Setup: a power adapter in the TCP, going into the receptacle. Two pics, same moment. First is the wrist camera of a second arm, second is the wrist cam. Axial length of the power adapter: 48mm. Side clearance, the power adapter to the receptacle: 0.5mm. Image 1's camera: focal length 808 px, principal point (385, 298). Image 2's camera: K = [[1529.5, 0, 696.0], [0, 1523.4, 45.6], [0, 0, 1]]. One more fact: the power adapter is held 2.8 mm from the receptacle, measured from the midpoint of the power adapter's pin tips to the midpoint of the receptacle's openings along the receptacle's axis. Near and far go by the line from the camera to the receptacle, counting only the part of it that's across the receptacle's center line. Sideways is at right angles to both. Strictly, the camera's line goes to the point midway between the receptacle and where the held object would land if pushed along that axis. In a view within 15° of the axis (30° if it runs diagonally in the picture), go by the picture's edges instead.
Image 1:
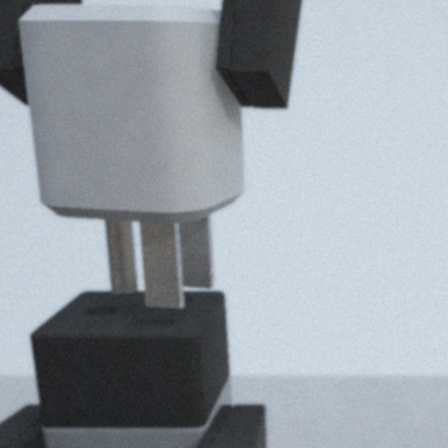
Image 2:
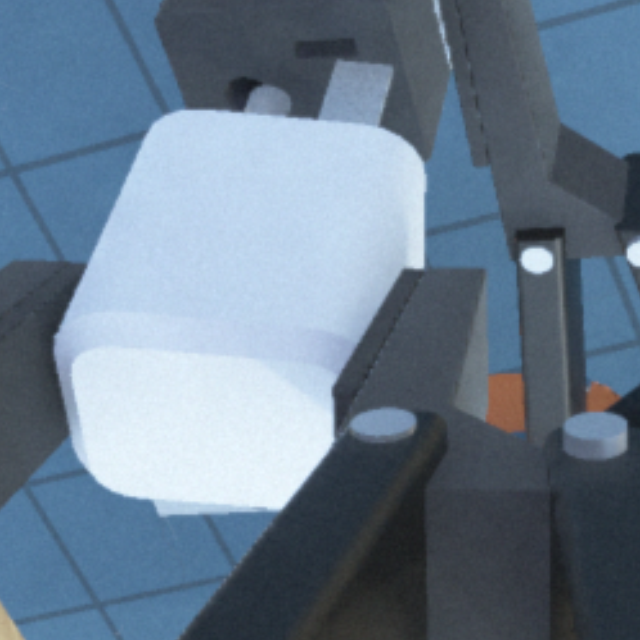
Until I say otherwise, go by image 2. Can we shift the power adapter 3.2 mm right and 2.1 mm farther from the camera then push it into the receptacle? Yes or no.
No. That move goes the wrong way. Twist the power adapter 12 degrees counterclockwise, as seen from its tail end. Move the power adapter 3.2 mm left and 2.1 mm farther from the camera. Then guide it straight in.
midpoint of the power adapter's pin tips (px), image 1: (155, 295)
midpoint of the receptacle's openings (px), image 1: (134, 310)
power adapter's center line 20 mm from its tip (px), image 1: (146, 183)
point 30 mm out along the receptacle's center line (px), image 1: (118, 140)
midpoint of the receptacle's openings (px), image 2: (296, 93)
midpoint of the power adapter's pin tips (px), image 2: (322, 103)
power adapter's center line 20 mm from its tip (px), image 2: (284, 221)
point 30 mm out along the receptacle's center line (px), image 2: (231, 275)
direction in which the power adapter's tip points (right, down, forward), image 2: [0.01, -0.61, 0.79]
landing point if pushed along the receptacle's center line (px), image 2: (327, 88)
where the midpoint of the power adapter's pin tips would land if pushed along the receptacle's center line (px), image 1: (156, 310)

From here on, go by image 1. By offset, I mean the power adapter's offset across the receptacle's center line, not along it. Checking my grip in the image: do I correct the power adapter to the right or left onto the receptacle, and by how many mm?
Left, 3.7 mm

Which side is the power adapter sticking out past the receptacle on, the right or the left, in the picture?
right
